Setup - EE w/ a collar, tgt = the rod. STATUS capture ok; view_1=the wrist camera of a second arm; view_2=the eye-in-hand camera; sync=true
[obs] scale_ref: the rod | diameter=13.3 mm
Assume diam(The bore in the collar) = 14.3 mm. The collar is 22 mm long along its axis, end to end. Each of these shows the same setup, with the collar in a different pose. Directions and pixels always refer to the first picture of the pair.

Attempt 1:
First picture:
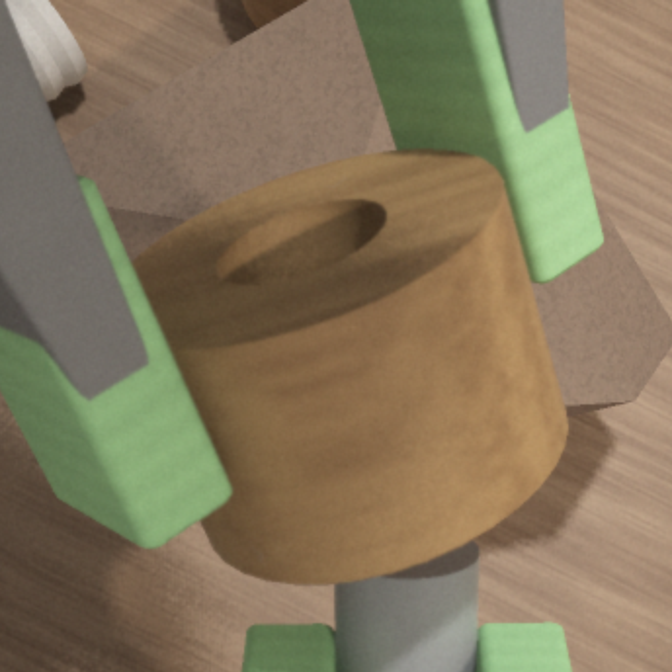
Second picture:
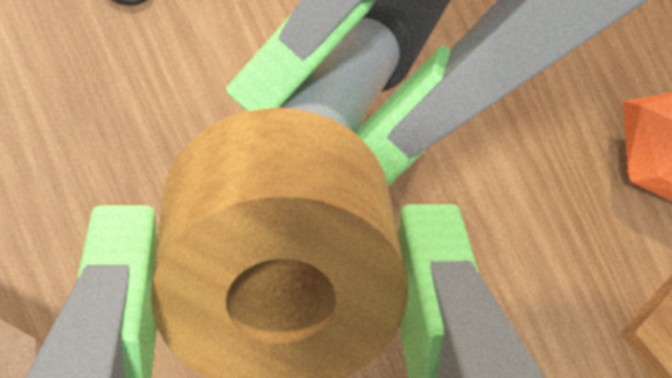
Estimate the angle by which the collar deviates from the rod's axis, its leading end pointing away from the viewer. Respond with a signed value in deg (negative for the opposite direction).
13
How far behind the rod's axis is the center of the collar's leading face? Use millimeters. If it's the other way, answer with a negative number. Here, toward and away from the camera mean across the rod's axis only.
-1.7
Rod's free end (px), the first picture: (407,550)

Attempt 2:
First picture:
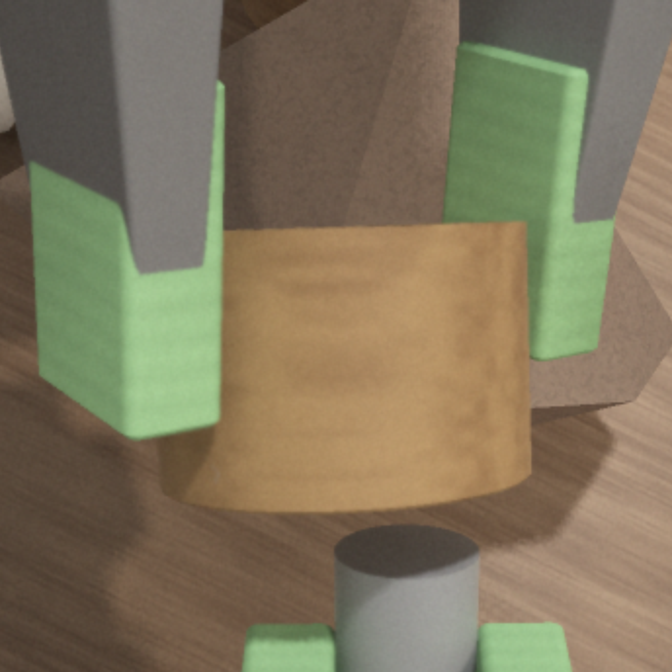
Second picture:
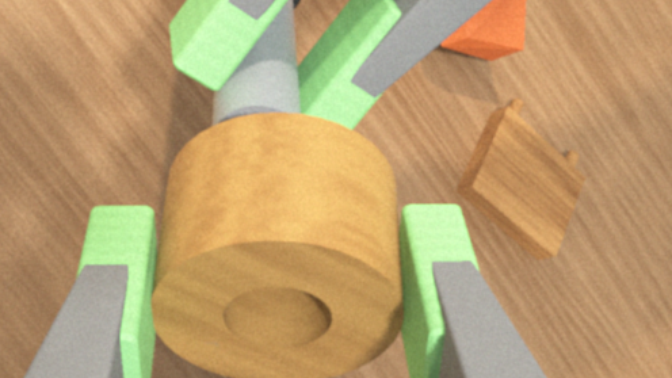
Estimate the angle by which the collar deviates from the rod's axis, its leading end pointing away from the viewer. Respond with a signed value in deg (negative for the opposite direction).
-9
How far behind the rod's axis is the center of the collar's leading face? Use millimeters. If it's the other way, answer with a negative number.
1.1
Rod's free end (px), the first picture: (407,550)

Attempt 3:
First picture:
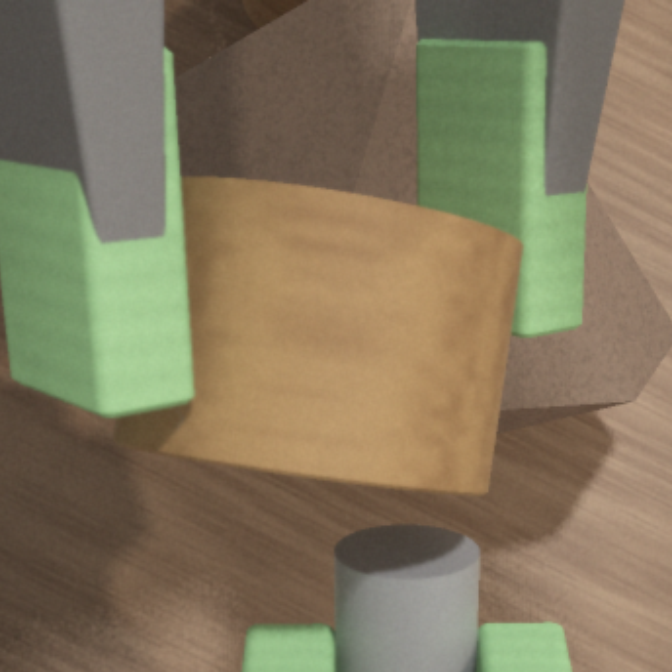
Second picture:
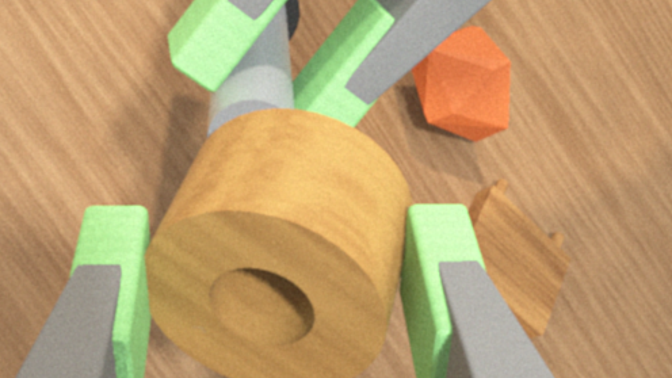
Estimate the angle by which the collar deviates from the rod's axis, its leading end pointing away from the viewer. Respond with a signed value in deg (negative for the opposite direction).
-17
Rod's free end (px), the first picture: (407,550)

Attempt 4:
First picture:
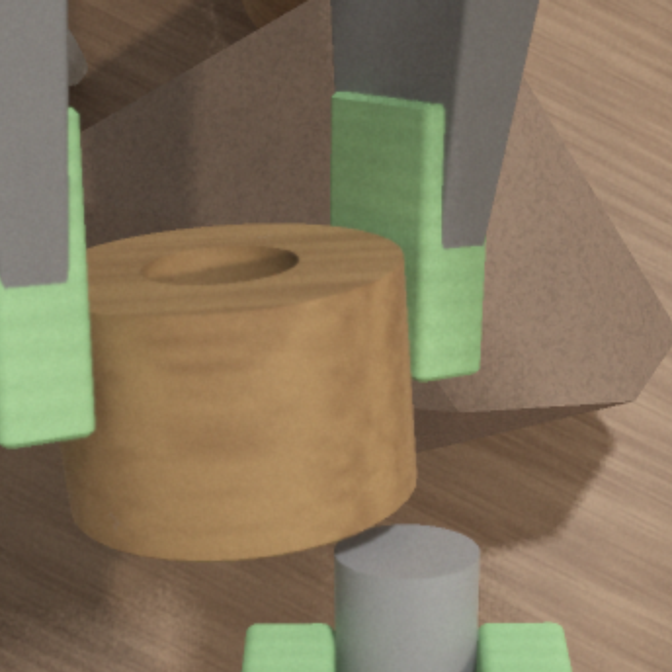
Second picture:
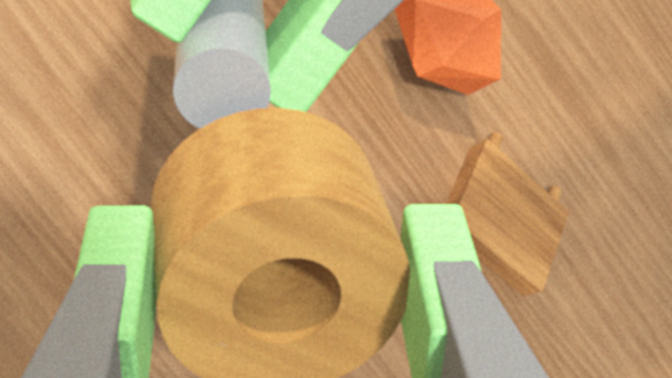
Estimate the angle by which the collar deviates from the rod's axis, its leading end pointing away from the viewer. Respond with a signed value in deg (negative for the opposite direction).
3
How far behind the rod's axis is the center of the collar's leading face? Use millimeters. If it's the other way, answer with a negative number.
11.2
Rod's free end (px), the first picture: (407,550)
